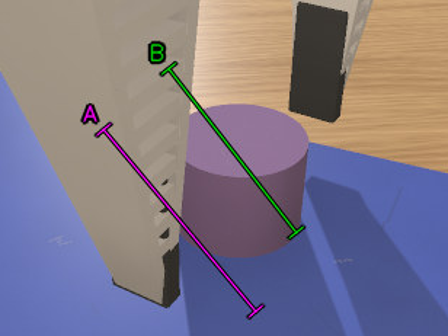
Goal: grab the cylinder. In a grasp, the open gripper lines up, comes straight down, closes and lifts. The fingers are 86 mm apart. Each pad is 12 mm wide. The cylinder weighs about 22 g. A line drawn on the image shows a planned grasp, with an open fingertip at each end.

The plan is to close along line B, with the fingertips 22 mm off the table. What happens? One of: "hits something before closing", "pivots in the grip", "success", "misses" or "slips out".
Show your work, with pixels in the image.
Open fingertips: (168, 68) and (296, 232)
Way in: clear.
The fingers overlap it by 4 mm from their tips.
Width at the pads: 34 mm
Once gripped, the pads press on it head-on.
Weight: about 22 g
Center of mass: (238, 178), 2 mm horizontally from the middle of where it's gripped
The pads can hold that.
Answer: success
